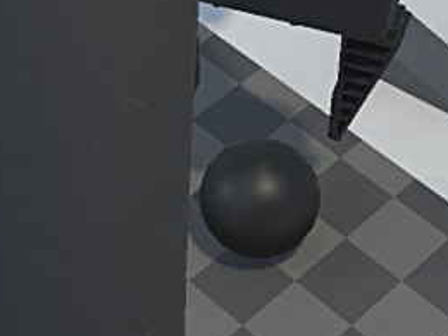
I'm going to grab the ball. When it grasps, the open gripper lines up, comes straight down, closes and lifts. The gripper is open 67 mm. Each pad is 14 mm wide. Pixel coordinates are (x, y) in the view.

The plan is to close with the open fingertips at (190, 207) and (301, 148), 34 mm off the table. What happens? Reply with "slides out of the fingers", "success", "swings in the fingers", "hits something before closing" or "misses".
success
